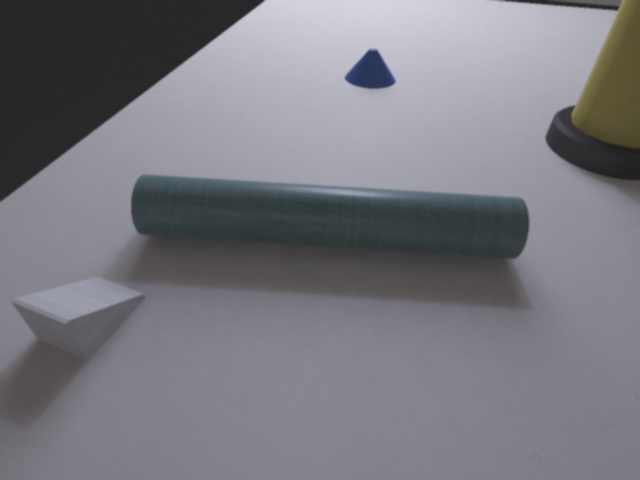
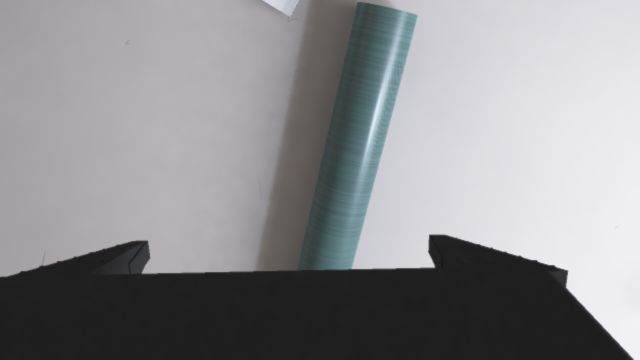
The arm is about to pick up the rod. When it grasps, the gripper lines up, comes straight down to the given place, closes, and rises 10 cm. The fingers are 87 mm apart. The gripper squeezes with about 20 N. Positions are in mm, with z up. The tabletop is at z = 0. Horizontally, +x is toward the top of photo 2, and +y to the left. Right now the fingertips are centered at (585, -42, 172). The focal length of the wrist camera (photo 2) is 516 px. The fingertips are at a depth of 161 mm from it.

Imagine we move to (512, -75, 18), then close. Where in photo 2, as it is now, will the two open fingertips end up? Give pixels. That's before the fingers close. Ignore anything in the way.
(286, 252) and (422, 250)

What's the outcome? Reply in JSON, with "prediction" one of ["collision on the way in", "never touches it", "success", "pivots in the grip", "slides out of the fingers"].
{"prediction": "success"}
